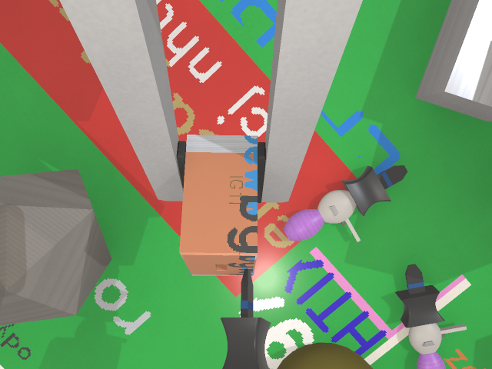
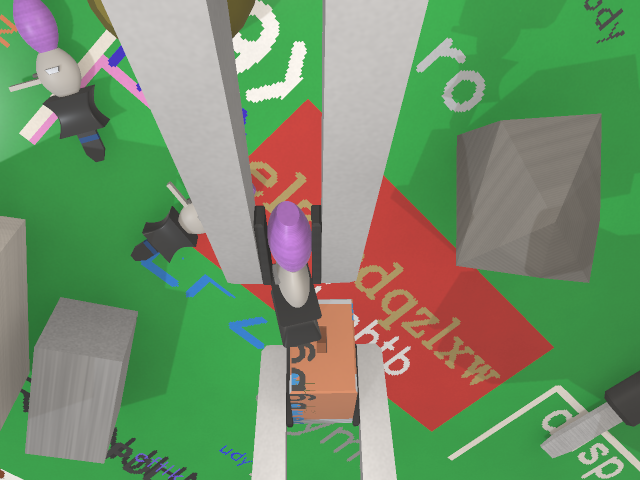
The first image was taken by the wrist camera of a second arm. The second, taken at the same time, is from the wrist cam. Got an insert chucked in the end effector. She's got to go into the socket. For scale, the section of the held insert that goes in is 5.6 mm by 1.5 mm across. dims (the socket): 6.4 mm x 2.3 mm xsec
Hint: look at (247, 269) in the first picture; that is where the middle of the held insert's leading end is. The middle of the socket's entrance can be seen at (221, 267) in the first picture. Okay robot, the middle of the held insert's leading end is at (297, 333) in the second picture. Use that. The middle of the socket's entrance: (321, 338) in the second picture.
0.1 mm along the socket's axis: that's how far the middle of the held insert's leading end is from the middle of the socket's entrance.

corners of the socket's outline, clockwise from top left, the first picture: (215, 264), (226, 264), (227, 270), (216, 270)
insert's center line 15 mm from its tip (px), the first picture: (246, 343)
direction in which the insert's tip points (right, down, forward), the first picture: [0.01, -0.93, 0.37]
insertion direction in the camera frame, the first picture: [0.01, -0.93, 0.37]
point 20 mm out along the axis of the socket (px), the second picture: (322, 300)
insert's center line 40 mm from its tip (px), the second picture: (290, 240)
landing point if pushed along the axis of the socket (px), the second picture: (297, 333)
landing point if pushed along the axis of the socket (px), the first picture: (247, 269)
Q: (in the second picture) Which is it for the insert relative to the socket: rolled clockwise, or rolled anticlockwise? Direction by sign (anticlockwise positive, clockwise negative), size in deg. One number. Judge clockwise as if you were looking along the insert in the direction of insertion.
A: 13
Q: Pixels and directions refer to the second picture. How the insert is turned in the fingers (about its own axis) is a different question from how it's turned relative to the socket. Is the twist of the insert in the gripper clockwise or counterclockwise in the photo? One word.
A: counterclockwise
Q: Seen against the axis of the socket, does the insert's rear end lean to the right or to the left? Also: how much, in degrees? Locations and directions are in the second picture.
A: 0°
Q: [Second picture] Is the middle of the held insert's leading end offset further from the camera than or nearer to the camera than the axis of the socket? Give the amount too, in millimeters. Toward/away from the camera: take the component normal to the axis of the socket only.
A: further, 1.5 mm
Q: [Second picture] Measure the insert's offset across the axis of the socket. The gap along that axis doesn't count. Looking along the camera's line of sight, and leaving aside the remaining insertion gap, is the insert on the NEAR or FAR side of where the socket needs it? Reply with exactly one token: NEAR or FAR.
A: FAR
